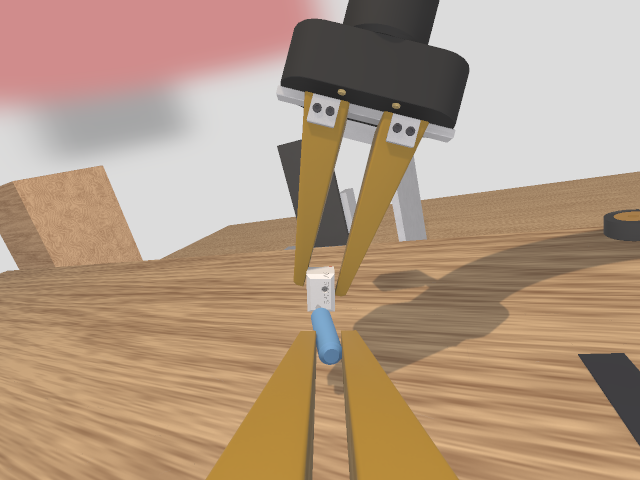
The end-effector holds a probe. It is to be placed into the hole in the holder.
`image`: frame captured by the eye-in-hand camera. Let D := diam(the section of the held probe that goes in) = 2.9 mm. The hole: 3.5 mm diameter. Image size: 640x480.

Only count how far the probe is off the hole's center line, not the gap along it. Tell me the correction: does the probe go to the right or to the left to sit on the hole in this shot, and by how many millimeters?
To the right, 4.2 millimeters
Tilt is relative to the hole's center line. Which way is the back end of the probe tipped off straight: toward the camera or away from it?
The back end is tipped toward the camera.
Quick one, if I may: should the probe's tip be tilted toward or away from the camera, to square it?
Toward
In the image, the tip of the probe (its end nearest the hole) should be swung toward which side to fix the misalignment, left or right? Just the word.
right
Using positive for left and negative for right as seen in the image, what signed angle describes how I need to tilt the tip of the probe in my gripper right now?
-7°
